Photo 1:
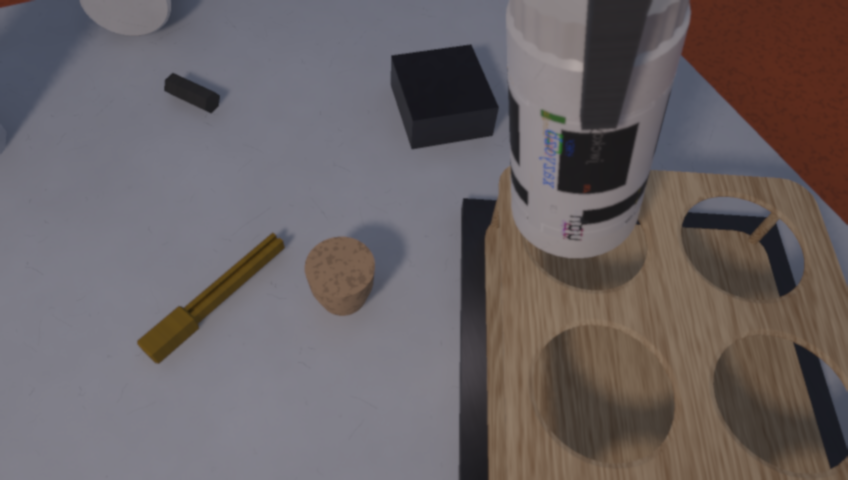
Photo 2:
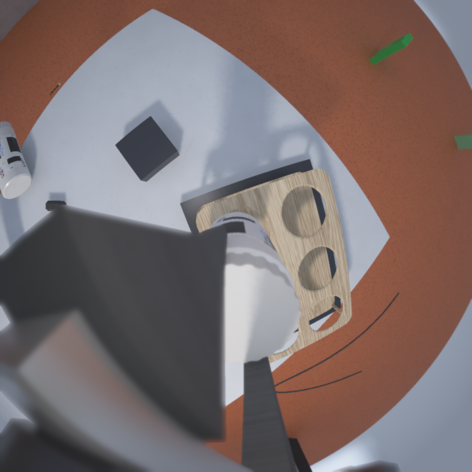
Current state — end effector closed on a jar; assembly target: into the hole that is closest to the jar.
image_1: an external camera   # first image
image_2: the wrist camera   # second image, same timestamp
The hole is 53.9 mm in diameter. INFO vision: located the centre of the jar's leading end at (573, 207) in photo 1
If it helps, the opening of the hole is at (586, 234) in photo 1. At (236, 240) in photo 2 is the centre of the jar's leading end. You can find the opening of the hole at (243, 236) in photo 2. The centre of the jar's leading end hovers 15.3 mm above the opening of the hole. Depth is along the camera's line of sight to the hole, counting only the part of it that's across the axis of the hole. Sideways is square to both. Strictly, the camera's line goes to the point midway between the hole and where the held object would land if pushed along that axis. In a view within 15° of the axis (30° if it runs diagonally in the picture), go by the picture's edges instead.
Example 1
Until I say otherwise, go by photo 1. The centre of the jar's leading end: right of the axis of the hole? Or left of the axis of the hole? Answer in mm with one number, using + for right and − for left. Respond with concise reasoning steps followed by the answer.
Leading end at (573, 207), hole at (586, 234)
Gap along the axis ≈ 15.3 mm
Pushed straight in, it lands at (564, 228)
Its miss has a component of 22.2 px left
Scale that way ≈ 2.34 px/mm
Offset = 22.2 / 2.34 = 9.5 mm
Final answer: -9.5

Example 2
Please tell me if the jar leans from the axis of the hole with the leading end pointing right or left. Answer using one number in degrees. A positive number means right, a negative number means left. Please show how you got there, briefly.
Leading end at (573, 207)
30 mm back along its center line: (578, 161)
If it were straight, that would be at (593, 161)
The difference has a component of 13.5 px left
At about 2.7 px/mm, that's 13.5 / 2.7 = 5.0 mm
Its tail end leans asin(5.0 / 30) = 10° that way, so its leading end points right
Final answer: 10
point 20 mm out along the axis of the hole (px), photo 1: (599, 208)
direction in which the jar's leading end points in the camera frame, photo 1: [0.13, 0.54, 0.83]
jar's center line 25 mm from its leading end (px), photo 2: (236, 249)
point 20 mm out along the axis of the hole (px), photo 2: (248, 240)
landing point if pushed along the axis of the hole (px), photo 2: (233, 237)

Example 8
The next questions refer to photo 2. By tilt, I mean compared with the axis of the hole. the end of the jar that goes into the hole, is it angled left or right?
right

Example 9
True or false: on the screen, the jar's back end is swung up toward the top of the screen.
False
